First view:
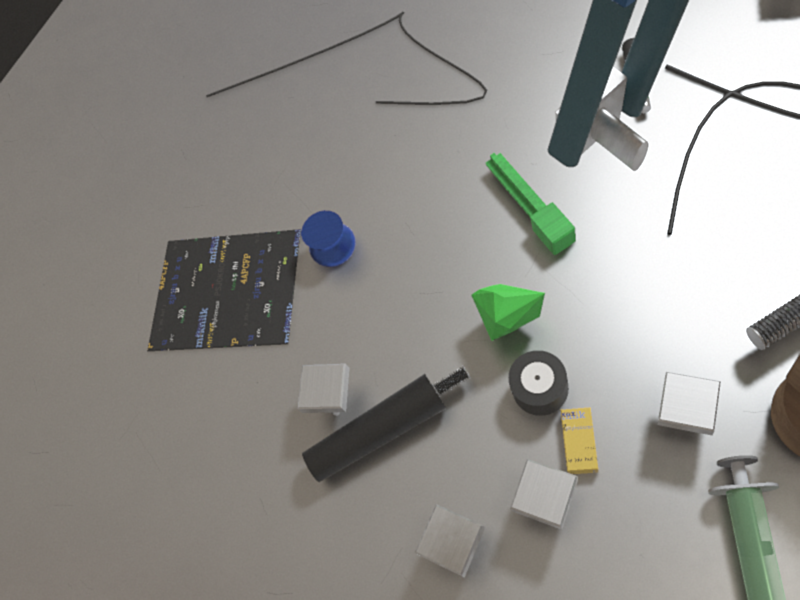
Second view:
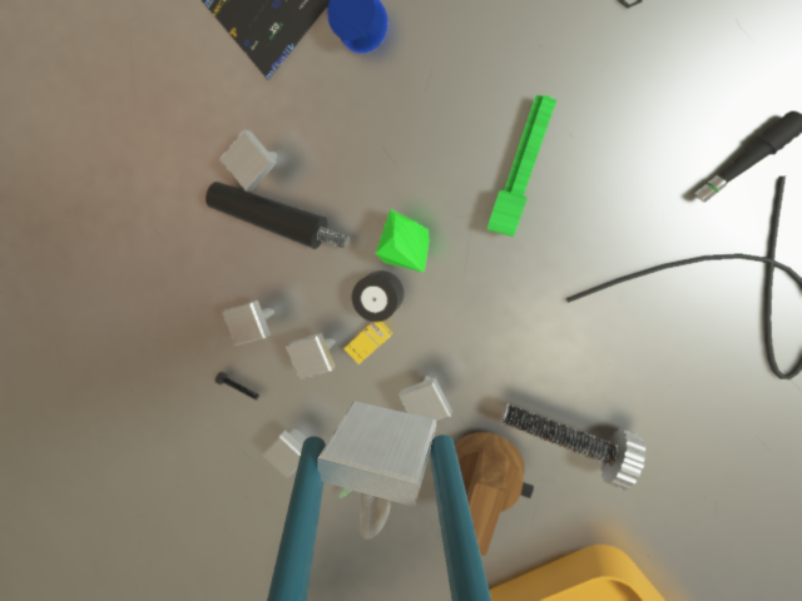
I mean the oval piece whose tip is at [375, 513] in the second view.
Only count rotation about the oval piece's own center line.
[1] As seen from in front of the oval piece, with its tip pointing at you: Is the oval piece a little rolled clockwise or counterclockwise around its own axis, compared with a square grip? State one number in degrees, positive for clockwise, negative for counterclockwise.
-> -17

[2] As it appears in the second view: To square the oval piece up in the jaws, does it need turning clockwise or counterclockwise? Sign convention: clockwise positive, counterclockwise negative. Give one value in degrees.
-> -17

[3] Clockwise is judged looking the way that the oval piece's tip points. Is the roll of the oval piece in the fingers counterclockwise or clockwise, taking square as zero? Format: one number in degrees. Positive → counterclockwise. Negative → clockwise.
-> -17
